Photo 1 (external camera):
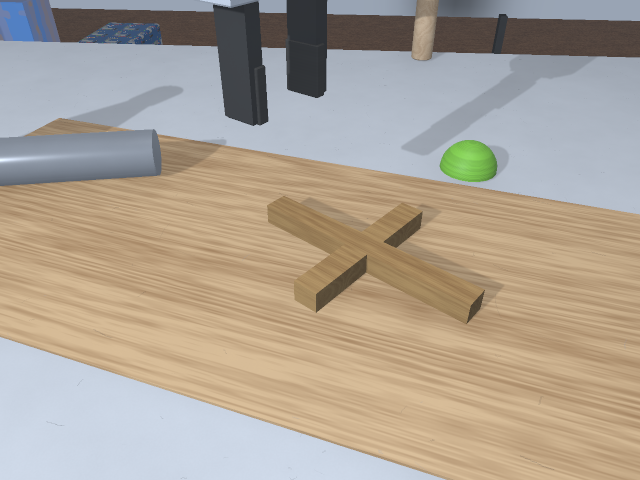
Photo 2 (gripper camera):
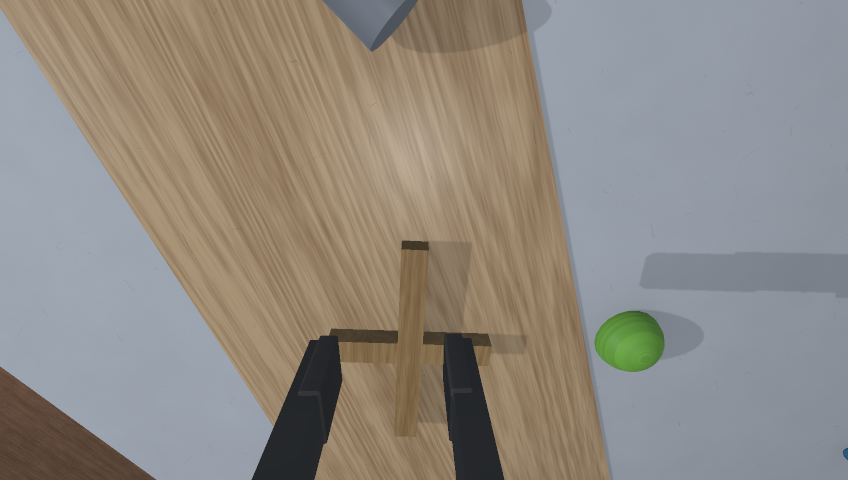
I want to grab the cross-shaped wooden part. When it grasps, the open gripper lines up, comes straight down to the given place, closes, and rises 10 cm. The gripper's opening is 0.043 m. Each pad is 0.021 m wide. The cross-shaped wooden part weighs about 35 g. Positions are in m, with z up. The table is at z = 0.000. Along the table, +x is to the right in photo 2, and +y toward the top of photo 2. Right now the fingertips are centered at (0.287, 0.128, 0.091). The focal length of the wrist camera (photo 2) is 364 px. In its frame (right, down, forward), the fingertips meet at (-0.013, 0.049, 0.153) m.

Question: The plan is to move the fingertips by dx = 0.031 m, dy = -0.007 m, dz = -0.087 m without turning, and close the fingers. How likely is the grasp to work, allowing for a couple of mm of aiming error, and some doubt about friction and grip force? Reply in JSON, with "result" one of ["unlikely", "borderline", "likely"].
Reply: {"result": "unlikely"}

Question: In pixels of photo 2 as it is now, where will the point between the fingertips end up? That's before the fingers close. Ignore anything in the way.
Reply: (447, 274)
